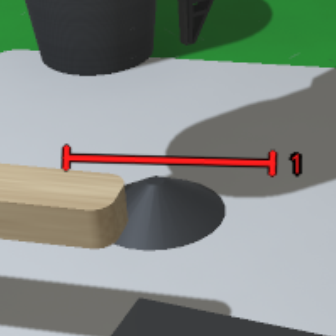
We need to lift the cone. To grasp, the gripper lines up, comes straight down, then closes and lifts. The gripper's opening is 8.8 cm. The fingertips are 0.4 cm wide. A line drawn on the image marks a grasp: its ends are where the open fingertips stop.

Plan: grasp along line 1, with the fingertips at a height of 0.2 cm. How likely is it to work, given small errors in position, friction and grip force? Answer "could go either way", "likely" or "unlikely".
unlikely
